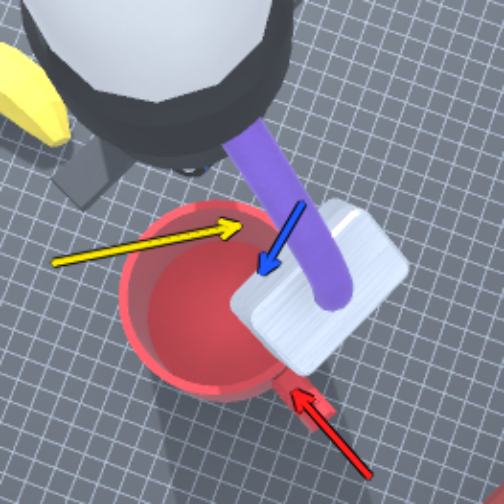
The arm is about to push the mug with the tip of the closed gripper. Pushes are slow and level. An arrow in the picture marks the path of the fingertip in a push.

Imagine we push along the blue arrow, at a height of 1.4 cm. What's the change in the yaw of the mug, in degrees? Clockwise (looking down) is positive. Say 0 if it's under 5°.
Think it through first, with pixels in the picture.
The push goes from (301, 204) to (262, 272).
In the picture, it goes mostly down.
The center of mass is at (230, 319). Projected to the push's height, it's at (232, 324).
The push's line passes through the center of mass.
Pushing down, through the center of mass, slides it with almost no turn.
Answer: 0
